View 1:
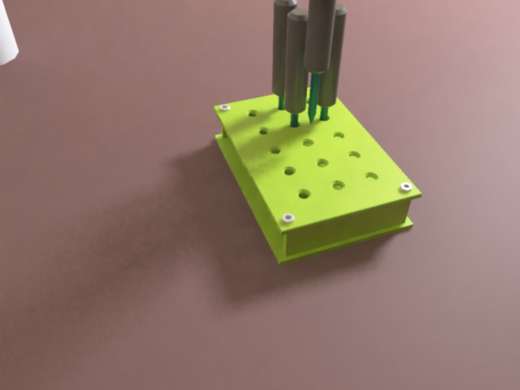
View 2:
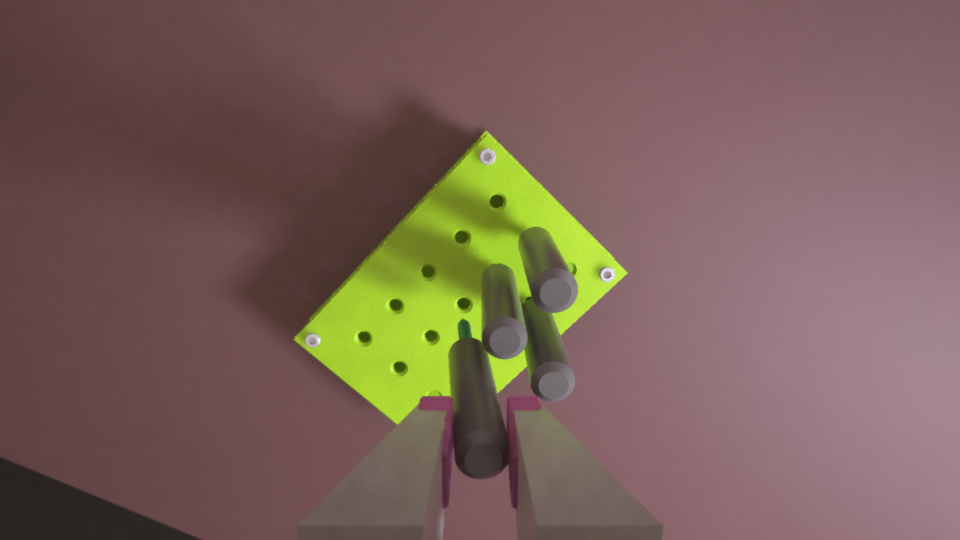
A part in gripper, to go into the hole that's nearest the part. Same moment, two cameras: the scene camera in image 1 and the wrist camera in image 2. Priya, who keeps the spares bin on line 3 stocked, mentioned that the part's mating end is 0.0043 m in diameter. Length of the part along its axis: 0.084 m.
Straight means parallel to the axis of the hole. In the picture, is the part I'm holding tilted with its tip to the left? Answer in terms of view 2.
Yes
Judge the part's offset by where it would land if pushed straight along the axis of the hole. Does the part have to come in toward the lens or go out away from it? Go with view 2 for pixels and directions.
in
